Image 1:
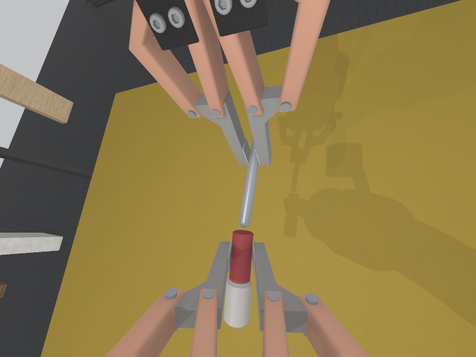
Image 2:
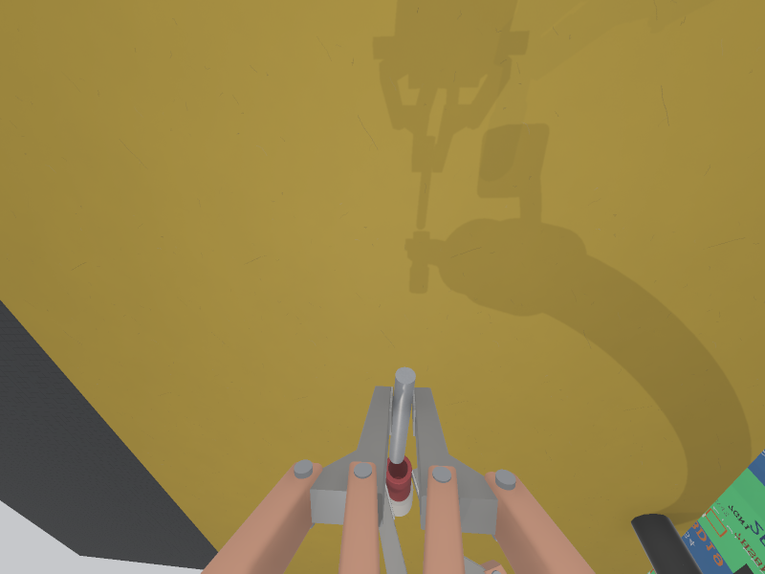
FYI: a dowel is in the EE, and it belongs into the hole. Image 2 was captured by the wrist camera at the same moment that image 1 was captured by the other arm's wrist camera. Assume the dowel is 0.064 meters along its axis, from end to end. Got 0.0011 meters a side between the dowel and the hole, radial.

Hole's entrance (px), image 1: [243, 232]
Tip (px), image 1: [243, 227]
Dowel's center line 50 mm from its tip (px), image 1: [255, 154]
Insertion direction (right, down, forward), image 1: [-0.08, 1.00, -0.05]
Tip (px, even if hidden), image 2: [396, 458]
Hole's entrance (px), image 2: [398, 468]
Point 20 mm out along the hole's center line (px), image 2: [397, 451]
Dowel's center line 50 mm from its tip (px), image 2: [402, 398]
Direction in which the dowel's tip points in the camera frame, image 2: [-0.02, 0.80, 0.59]
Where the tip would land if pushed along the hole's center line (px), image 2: [396, 460]
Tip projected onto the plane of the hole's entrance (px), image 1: [243, 231]

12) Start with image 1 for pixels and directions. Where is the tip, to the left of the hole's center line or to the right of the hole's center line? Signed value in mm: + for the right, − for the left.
0.1

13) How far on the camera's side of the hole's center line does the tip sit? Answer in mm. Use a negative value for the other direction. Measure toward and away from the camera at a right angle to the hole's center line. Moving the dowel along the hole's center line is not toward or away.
-3.3

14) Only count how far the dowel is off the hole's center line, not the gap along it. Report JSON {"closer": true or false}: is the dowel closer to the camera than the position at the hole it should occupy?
{"closer": false}

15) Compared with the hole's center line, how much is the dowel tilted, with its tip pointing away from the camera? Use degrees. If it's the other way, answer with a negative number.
-4

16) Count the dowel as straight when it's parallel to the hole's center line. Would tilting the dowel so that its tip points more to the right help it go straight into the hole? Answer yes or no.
yes

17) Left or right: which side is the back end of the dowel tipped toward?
Right
